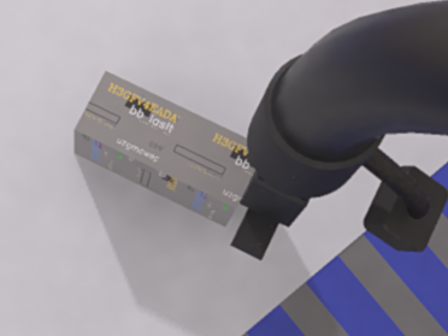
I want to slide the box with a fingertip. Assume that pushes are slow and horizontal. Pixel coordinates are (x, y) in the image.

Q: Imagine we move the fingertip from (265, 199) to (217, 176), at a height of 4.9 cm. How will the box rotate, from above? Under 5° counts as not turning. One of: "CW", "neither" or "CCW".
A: neither
